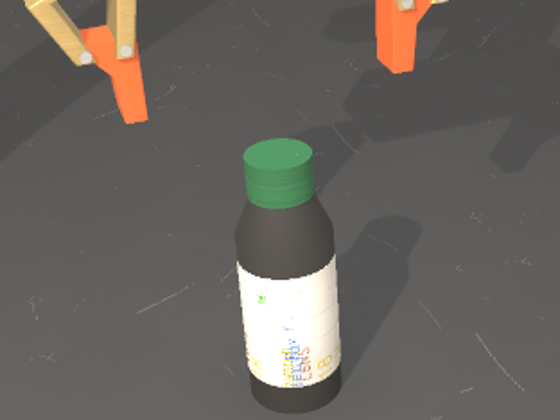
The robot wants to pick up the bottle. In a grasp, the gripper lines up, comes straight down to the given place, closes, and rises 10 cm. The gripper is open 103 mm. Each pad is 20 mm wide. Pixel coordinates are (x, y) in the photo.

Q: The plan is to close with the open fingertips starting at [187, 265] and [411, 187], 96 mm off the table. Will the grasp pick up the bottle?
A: No
